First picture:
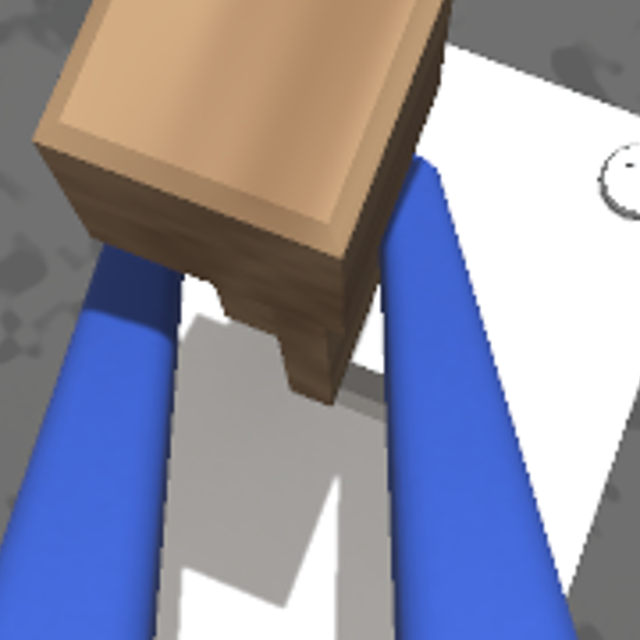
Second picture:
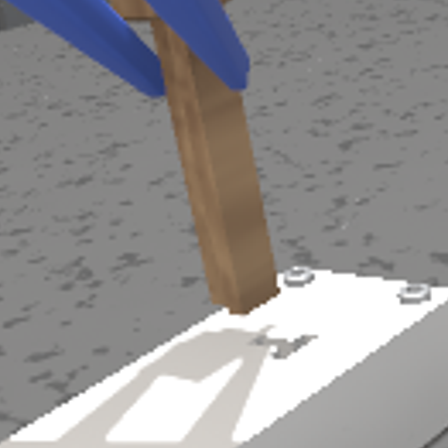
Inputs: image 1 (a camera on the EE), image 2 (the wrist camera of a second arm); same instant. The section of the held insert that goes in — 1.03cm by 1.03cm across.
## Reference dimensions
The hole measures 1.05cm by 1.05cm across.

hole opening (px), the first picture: [394, 402]
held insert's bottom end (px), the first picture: [294, 321]
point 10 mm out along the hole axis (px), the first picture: [402, 387]
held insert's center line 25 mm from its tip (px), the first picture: [283, 258]
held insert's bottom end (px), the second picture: [239, 303]
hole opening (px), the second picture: [278, 343]
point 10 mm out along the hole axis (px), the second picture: [269, 288]
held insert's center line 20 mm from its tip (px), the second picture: [216, 192]
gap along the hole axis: 5 mm
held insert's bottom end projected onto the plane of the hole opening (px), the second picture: [244, 330]
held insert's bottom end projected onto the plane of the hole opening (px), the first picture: [293, 331]
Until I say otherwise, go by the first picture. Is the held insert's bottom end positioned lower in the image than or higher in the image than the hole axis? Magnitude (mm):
6 mm higher
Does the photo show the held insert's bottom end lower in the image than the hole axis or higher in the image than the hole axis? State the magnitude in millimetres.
6 mm higher
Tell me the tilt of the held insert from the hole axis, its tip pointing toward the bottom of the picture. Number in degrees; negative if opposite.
+0.8
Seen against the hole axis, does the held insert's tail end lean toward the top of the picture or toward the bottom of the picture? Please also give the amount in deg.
0.8° up
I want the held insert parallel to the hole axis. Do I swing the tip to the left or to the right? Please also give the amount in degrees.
2.2° left
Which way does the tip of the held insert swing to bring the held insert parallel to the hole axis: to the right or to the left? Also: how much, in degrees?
2.2° left
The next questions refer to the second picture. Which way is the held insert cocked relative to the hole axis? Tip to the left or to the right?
right
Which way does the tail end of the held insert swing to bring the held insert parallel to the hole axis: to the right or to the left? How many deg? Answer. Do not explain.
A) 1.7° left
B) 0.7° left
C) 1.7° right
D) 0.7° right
C
